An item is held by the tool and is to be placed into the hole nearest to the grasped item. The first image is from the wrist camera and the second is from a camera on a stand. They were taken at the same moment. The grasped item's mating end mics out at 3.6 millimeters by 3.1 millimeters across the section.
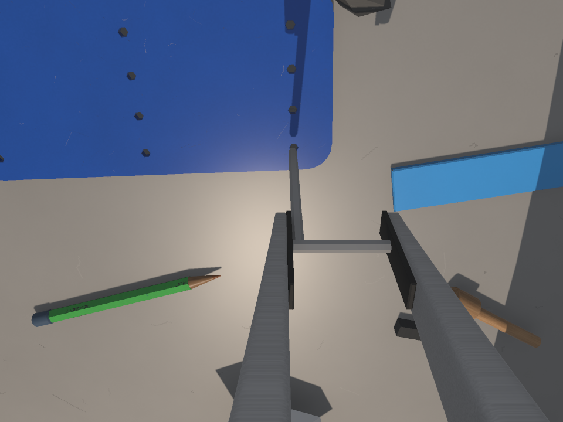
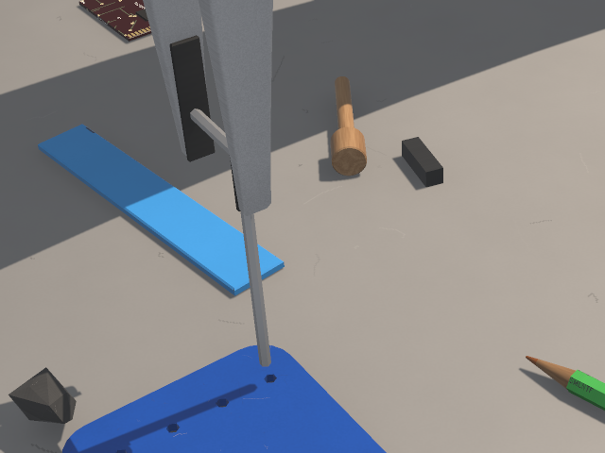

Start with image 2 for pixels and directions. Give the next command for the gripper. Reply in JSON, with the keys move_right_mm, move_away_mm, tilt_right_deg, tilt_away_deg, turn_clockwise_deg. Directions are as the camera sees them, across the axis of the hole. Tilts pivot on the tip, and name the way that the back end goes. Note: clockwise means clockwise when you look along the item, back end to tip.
{"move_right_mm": 0.9, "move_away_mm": 1.2, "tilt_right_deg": 0, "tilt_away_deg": 0, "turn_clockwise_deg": -2}

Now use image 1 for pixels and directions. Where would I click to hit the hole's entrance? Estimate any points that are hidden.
(293, 147)

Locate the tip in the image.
(292, 151)

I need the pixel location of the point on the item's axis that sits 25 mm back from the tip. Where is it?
(294, 175)

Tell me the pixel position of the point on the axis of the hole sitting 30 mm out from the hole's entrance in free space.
(295, 175)

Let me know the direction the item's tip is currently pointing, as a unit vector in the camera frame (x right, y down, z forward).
[0.00, -0.48, 0.88]

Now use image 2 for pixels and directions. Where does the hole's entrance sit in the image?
(270, 378)

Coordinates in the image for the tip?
(265, 363)

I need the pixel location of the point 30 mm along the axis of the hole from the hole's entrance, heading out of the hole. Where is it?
(261, 304)

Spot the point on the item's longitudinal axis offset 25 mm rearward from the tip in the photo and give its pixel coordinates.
(257, 301)

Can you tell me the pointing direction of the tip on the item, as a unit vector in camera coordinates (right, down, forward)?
[0.07, 0.80, 0.60]

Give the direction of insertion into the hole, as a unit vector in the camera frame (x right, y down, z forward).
[0.07, 0.80, 0.60]

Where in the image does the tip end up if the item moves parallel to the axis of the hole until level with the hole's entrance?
(267, 381)

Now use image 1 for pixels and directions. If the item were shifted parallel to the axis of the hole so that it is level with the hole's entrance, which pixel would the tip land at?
(292, 144)
